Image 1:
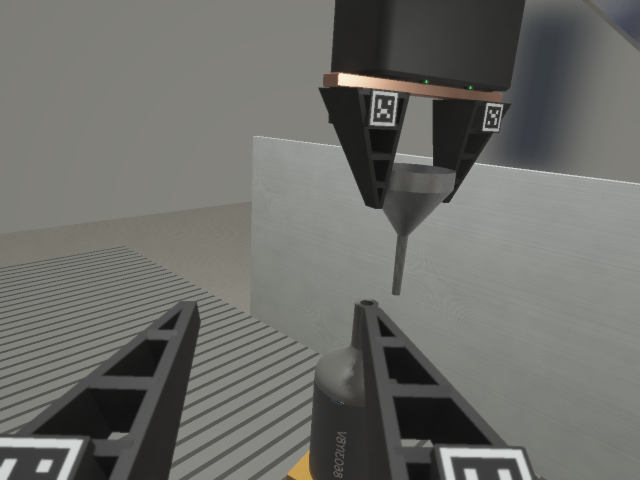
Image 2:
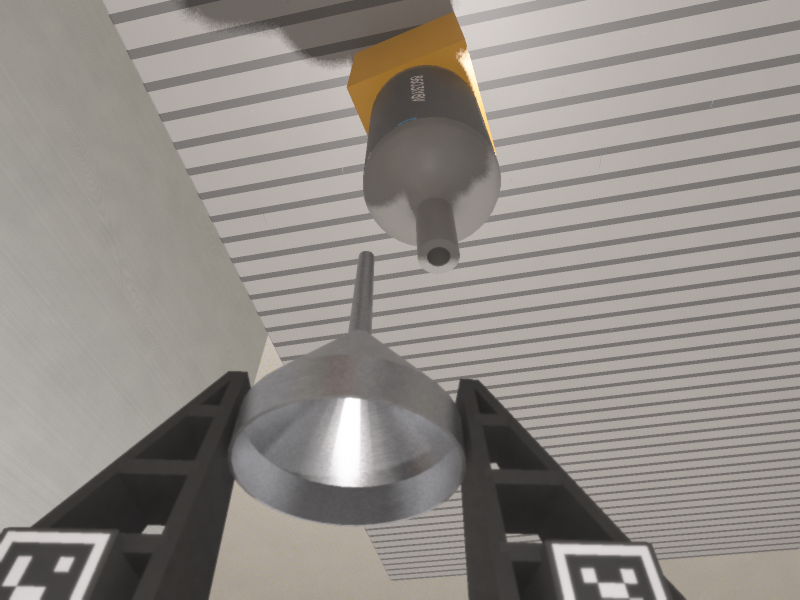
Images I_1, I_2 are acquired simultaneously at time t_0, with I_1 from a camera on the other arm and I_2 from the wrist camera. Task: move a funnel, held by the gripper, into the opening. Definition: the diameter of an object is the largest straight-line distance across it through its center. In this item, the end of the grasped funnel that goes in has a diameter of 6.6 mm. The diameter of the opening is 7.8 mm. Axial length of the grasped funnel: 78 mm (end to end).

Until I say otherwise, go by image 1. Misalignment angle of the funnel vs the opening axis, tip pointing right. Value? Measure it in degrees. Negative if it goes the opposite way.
0
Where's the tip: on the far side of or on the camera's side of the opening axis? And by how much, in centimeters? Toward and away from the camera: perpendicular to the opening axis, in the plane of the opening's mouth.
far side, 1.71 cm
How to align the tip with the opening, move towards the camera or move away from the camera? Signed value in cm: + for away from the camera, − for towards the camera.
-1.71
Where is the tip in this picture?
[395, 293]
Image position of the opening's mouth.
[366, 302]
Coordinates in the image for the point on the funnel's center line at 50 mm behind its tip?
[405, 215]
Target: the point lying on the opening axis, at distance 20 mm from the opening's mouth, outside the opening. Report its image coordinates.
[369, 271]
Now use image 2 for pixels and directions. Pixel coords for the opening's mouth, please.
[438, 256]
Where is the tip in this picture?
[366, 257]
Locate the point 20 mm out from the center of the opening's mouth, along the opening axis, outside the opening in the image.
[442, 295]
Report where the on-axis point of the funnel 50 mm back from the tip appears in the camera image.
[356, 371]
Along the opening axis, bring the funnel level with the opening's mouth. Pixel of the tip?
[366, 255]
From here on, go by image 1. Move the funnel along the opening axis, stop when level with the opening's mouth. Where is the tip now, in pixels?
[395, 295]
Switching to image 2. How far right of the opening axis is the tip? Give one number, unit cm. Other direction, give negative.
-2.39
